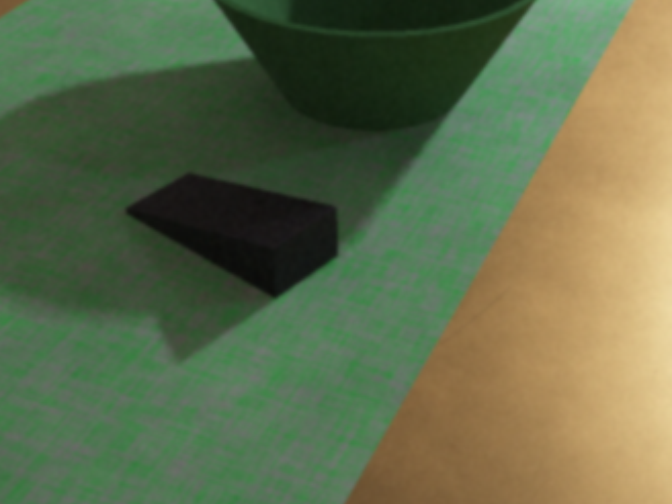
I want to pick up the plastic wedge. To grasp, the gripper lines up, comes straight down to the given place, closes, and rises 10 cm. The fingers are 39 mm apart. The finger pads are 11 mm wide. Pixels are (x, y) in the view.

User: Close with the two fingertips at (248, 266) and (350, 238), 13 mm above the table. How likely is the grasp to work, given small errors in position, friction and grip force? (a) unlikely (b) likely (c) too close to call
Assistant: a
